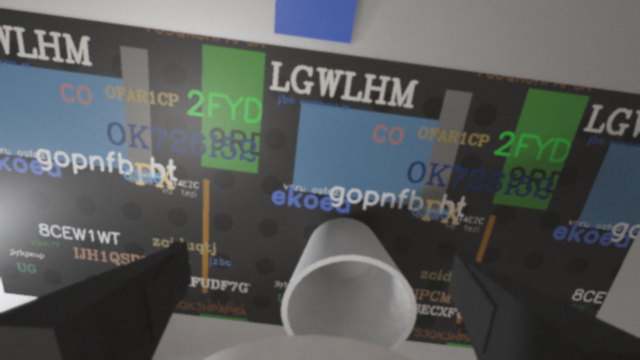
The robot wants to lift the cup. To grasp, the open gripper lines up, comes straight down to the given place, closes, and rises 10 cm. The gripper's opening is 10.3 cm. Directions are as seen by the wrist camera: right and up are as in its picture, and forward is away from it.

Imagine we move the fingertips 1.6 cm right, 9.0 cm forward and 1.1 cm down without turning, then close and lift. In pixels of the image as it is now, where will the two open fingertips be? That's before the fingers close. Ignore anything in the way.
(267, 245) and (420, 251)

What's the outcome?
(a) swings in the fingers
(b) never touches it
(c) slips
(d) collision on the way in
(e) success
e

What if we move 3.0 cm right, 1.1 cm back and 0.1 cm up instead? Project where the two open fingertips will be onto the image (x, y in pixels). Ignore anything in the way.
(261, 266) and (548, 277)

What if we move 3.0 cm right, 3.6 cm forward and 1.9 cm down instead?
(277, 281) and (482, 289)

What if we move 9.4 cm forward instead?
(244, 227) and (395, 233)

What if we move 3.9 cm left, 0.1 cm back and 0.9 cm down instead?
(90, 284) and (351, 294)
